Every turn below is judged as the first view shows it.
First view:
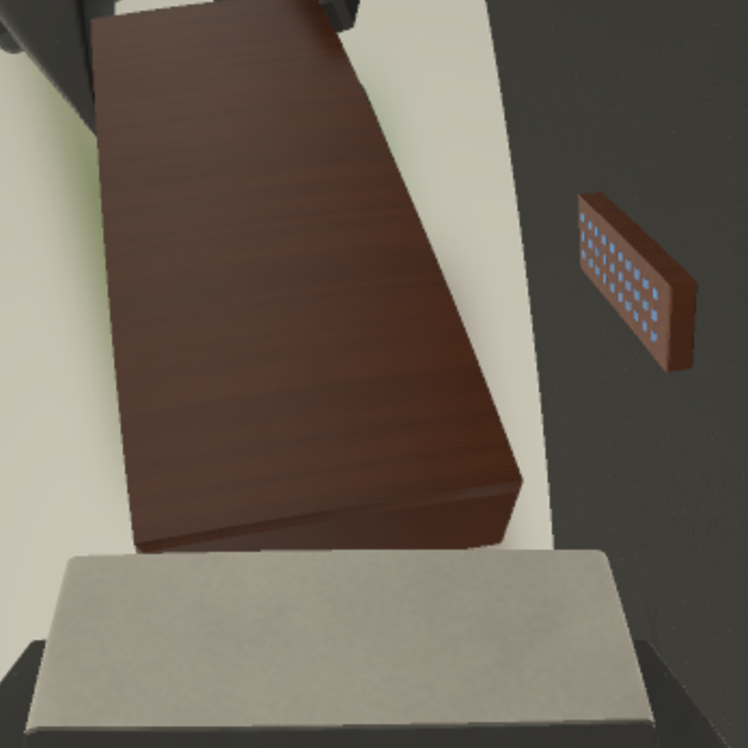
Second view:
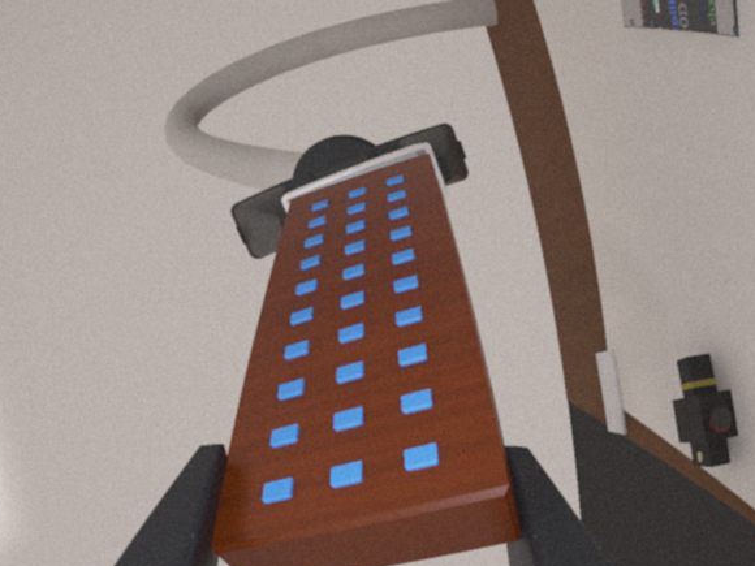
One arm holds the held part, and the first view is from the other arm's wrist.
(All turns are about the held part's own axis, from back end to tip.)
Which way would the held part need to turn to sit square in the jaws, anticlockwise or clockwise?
Anticlockwise

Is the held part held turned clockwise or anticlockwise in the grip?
Clockwise

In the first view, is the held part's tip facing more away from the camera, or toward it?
Toward
